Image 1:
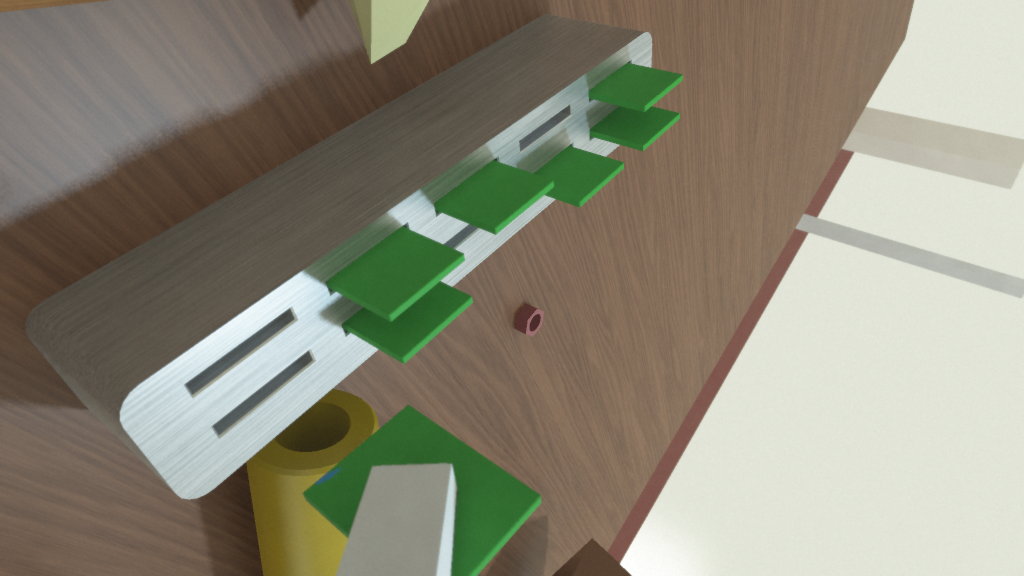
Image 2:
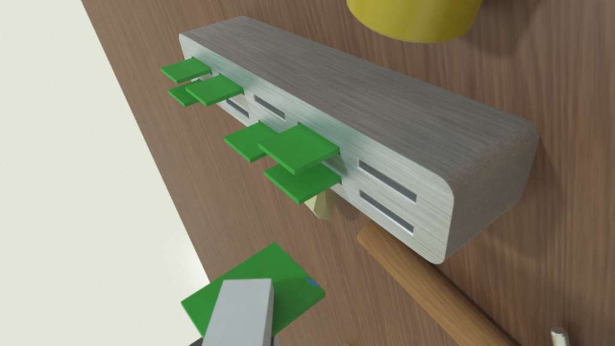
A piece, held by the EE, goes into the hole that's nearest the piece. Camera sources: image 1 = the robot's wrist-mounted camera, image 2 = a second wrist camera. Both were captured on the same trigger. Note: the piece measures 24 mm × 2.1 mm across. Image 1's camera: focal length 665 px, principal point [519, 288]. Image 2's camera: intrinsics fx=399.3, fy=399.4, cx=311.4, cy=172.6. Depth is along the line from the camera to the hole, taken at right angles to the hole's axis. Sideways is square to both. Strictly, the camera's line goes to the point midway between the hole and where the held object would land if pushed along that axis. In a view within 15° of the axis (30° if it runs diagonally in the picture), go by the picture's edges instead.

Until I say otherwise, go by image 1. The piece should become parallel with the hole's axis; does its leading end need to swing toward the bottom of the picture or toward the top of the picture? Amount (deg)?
Down, 2 deg
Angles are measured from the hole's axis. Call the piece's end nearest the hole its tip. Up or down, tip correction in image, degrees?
Down 2°
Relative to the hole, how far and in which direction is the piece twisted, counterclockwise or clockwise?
It's twisted 3° clockwise.
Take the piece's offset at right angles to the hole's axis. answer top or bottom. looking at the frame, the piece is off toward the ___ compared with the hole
bottom
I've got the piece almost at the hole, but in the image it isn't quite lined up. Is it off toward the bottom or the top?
bottom
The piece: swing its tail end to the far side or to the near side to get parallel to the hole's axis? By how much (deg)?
Far side, 1 deg
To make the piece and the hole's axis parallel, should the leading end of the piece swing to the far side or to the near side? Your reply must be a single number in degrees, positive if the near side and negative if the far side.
1
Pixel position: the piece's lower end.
[359, 449]
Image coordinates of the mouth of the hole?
[244, 350]
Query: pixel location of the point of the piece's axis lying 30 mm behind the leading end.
[483, 546]
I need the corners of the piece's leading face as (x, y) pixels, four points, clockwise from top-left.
[301, 492], [407, 403], [409, 411], [305, 499]
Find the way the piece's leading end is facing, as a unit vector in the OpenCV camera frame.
[-0.77, -0.37, 0.53]
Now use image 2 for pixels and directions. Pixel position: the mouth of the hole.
[383, 210]
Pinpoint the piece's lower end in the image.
[299, 267]
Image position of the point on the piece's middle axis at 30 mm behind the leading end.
[207, 330]
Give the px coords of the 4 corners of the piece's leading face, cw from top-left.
[275, 241], [325, 291], [326, 295], [276, 245]
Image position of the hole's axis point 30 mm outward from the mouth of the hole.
[314, 256]
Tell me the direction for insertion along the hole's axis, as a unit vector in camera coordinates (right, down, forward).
[0.79, -0.42, 0.44]
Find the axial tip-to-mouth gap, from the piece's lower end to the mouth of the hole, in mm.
36.9 mm
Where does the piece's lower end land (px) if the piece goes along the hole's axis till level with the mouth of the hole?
[388, 209]
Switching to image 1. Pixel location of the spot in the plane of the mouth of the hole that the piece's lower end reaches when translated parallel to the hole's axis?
[239, 363]
